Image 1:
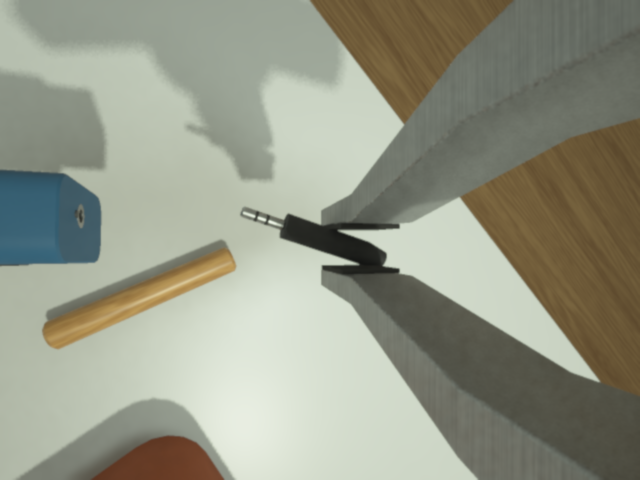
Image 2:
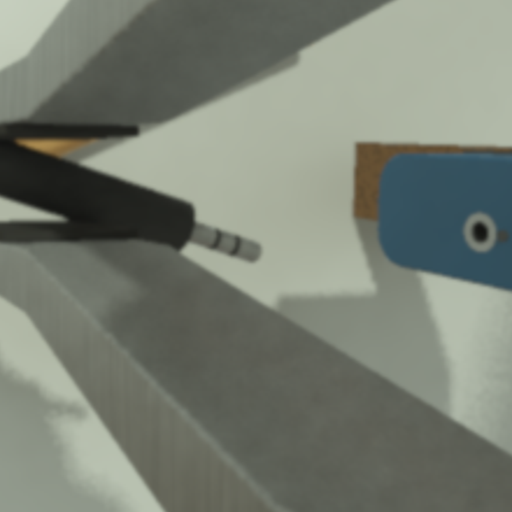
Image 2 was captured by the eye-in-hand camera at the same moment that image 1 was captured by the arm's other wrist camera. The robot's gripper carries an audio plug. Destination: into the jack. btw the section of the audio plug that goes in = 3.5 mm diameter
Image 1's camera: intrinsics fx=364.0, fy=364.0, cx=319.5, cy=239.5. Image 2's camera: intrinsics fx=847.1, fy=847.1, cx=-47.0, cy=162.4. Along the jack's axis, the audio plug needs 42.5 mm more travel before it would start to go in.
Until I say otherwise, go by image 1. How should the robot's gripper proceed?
Swing the audio plug's rear end 17° up in the image and 3° away from the camera, pivoting on its tip. Move the audio plug 2.8 mm down in the image and 0.9 mm away from the camera. Then push it straight in.
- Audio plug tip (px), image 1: [241, 211]
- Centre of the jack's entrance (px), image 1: [80, 216]
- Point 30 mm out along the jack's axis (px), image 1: [198, 219]
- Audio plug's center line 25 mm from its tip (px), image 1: [315, 236]
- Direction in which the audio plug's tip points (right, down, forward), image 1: [-0.91, -0.31, -0.29]
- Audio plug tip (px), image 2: [256, 253]
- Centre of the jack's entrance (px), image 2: [480, 232]
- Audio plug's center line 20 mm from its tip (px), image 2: [145, 215]
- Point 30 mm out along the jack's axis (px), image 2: [323, 234]
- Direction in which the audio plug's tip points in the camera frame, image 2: [0.92, 0.31, 0.24]
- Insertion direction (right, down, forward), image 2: [0.98, 0.01, 0.22]
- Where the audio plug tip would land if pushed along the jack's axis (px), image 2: [485, 249]
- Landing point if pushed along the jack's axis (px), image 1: [79, 205]
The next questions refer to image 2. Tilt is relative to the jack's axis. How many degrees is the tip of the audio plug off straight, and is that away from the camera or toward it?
4°, away from the camera
